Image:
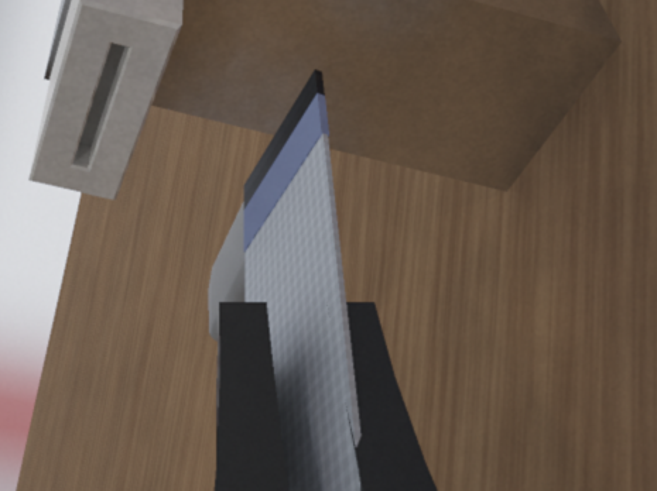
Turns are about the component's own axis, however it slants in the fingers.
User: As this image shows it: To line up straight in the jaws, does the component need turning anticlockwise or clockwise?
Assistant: Anticlockwise
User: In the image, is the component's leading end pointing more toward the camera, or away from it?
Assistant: Away
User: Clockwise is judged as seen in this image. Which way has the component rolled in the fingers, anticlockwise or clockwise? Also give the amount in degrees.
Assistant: Clockwise, 21 degrees
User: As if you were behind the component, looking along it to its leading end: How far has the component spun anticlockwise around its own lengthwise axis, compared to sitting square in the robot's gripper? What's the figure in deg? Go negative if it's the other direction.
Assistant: -21
